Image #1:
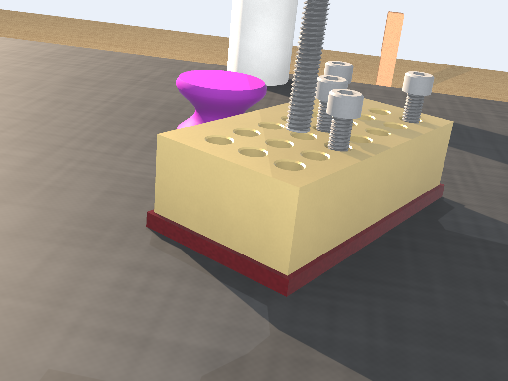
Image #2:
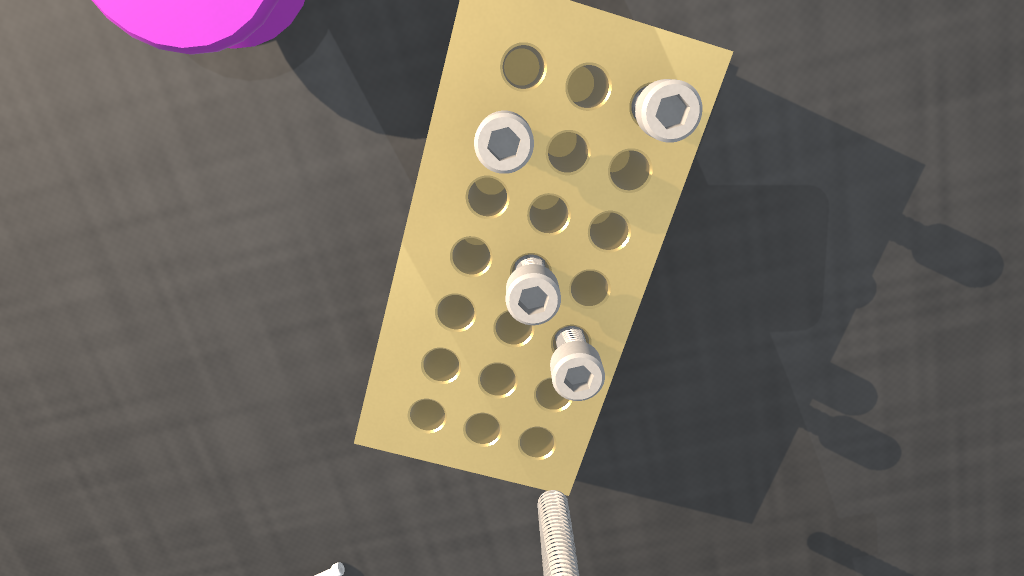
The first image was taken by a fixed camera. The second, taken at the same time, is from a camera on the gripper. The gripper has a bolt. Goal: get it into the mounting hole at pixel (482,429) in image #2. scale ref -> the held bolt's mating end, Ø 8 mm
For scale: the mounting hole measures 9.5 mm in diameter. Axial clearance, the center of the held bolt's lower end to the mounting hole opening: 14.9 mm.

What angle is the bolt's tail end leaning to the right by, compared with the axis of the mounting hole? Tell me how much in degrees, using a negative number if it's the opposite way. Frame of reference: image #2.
1

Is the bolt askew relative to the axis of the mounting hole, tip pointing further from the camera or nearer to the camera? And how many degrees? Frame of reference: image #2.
2 deg further

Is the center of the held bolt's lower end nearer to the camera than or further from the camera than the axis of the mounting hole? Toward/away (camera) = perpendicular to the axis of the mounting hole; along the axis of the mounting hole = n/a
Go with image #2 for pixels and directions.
further
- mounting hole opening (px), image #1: x=253, y=151
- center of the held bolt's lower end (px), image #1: x=297, y=129
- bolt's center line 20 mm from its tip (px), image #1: x=307, y=64
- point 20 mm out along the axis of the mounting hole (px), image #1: x=258, y=95
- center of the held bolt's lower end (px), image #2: x=552, y=502
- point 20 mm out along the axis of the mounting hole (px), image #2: x=479, y=472
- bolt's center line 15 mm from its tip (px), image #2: x=557, y=540
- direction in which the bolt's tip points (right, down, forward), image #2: [-0.01, -0.29, 0.96]
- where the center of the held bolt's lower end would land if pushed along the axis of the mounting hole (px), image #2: x=549, y=468
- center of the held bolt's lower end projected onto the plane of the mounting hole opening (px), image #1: x=291, y=174

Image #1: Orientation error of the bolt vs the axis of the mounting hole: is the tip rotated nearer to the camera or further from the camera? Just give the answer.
nearer

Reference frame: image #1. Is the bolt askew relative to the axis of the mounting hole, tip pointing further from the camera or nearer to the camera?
nearer
